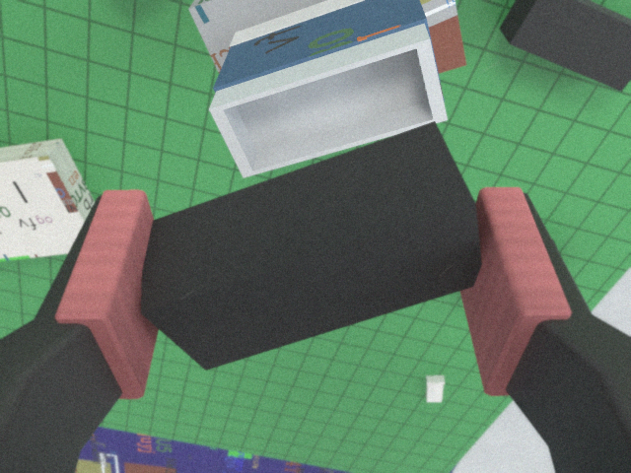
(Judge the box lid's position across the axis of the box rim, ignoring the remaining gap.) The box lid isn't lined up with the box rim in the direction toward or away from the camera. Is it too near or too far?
Too far
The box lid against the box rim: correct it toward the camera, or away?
toward the camera
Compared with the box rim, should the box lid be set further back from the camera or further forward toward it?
Further forward
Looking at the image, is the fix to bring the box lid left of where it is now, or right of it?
The fix is to bring it right.
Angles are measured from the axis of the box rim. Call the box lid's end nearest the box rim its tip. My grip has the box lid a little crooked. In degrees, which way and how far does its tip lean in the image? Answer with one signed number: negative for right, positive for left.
13°
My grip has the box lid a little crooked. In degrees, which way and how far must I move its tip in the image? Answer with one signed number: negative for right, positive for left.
-13°
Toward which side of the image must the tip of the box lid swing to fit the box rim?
Right
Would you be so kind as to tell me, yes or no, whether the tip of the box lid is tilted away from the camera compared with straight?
No
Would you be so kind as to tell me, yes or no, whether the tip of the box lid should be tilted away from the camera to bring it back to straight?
Yes
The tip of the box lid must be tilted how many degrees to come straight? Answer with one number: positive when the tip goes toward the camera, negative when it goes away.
-11°
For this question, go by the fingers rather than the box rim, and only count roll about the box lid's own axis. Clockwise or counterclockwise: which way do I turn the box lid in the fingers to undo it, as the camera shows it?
clockwise
